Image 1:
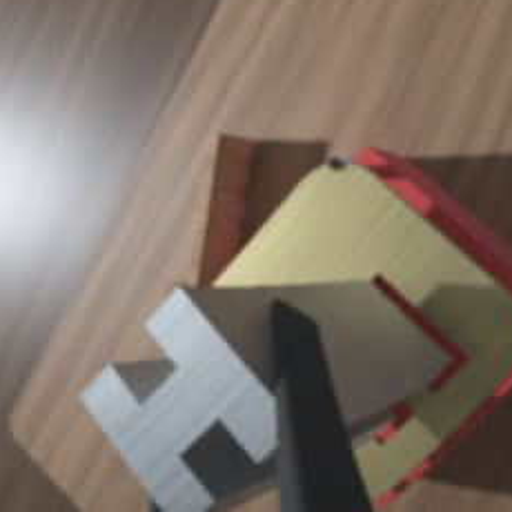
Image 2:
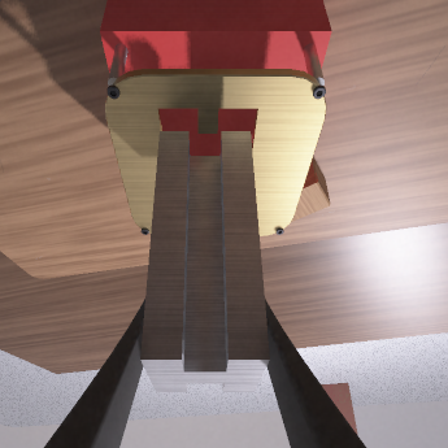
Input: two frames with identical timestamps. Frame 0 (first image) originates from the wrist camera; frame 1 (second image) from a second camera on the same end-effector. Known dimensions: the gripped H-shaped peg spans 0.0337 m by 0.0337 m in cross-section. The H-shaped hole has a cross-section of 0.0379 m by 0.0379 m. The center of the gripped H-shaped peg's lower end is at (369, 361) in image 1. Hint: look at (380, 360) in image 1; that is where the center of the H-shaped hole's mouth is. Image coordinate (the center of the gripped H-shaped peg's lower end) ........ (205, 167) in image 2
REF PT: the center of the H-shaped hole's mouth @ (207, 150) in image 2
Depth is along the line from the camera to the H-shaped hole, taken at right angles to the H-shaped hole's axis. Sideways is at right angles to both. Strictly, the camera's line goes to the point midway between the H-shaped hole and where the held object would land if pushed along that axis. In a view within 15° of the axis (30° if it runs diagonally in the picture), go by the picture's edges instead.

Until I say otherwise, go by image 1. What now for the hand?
It's lined up and straight, so slide it straight in.
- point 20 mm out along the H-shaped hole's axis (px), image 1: (352, 369)
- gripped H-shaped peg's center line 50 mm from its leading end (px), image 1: (282, 387)
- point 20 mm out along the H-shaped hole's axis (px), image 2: (208, 185)
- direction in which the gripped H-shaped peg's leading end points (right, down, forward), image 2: [0.00, -0.89, 0.45]
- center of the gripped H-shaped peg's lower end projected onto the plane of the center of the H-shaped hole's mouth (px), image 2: (205, 151)
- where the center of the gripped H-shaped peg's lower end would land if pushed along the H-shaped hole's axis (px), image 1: (382, 357)
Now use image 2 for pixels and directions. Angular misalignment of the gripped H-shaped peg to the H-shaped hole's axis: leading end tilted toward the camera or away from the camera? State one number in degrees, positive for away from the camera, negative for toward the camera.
0
